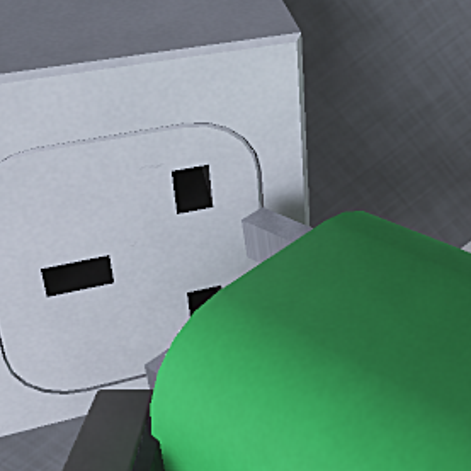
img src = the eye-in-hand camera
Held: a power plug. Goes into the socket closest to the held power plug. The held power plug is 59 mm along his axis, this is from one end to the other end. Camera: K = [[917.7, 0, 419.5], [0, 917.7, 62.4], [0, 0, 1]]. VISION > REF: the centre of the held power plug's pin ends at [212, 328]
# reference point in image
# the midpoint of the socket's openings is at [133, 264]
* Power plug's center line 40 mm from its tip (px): [436, 455]
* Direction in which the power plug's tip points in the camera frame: [-0.78, -0.19, 0.59]
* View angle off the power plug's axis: 48 degrees
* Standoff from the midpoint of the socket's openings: 1.01 cm
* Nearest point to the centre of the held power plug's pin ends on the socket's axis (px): [139, 311]
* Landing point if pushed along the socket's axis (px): [201, 282]
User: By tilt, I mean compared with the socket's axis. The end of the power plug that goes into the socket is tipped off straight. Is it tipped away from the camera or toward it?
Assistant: away
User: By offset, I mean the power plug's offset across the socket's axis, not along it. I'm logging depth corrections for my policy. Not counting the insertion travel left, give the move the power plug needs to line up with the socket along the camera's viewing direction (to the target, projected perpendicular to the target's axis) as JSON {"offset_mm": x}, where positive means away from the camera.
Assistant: {"offset_mm": -6.4}
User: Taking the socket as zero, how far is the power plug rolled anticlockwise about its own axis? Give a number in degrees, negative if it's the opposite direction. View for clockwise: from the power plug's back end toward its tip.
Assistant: +1
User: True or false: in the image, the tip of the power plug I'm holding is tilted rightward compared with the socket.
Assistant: False
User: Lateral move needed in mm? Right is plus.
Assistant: -8.9 mm
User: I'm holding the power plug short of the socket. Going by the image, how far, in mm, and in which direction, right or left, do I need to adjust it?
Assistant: 8.9 mm, left
